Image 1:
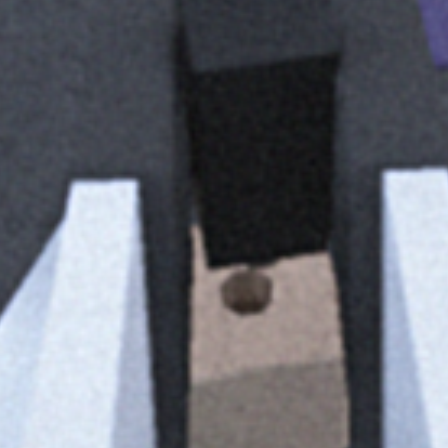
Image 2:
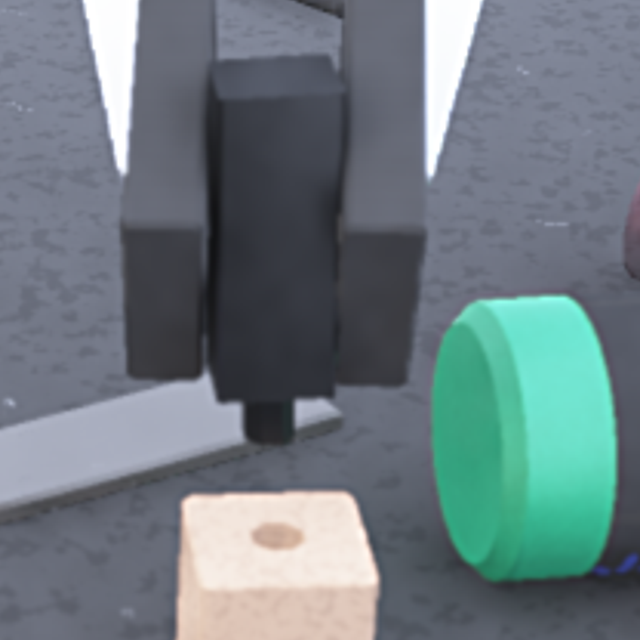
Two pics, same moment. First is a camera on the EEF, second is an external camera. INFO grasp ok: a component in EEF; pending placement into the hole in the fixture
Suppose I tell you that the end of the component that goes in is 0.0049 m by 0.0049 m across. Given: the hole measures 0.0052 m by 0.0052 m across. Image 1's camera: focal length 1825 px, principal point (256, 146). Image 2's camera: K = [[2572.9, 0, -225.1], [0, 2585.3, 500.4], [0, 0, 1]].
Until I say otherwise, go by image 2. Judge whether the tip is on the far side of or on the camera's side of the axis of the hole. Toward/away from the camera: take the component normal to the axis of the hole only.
far side
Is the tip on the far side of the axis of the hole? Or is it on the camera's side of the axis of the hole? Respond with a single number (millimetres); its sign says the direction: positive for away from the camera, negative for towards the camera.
1.4
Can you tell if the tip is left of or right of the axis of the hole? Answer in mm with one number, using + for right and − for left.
-1.5
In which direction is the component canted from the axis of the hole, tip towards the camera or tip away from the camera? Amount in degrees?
1° towards
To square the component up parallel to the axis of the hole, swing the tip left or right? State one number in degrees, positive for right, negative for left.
-2
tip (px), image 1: (258, 247)
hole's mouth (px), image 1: (247, 292)
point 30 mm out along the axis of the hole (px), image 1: (232, 113)
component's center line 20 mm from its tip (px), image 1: (258, 126)
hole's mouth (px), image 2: (277, 536)
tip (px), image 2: (268, 434)
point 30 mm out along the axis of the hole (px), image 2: (294, 258)
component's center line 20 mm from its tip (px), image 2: (271, 243)
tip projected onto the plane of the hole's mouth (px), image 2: (262, 528)
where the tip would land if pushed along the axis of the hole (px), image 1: (262, 304)
